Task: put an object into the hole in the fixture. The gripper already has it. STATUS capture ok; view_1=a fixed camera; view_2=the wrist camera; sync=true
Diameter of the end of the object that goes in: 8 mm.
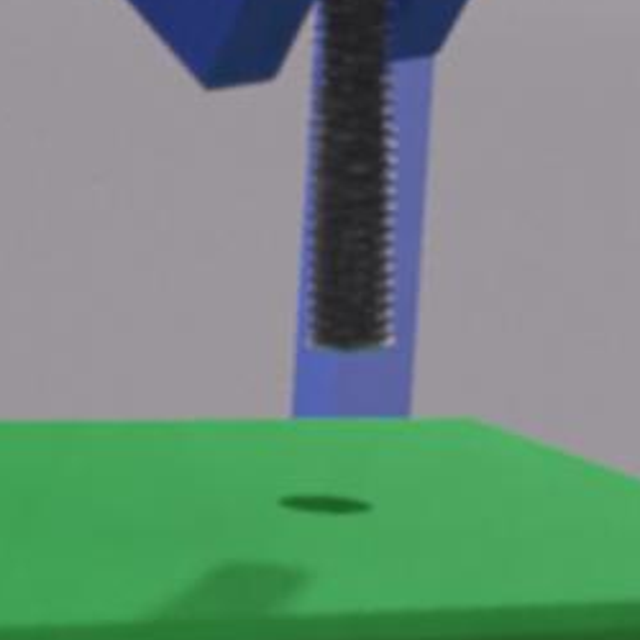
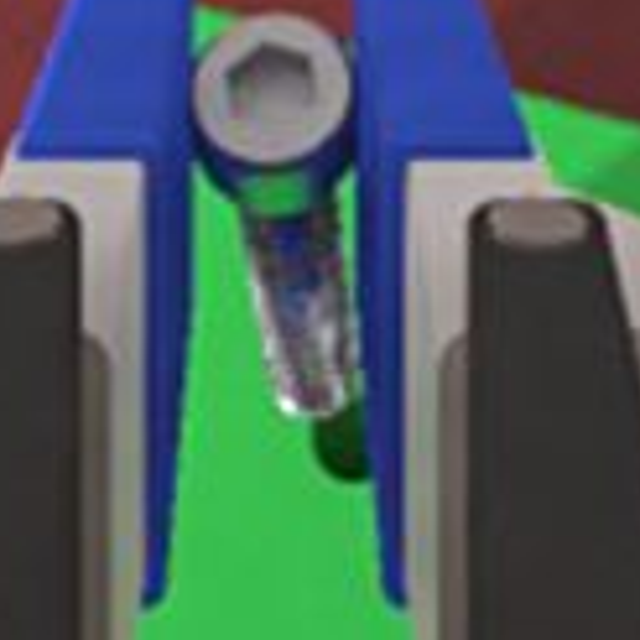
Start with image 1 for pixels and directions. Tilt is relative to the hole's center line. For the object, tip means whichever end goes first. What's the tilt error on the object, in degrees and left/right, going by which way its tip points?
3° right

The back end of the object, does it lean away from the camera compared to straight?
No

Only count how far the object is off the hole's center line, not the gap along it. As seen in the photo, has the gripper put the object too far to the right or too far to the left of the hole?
It has put it too far to the right.

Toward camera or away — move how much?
1.5 mm toward the camera.

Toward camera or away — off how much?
1.5 mm away from the camera.
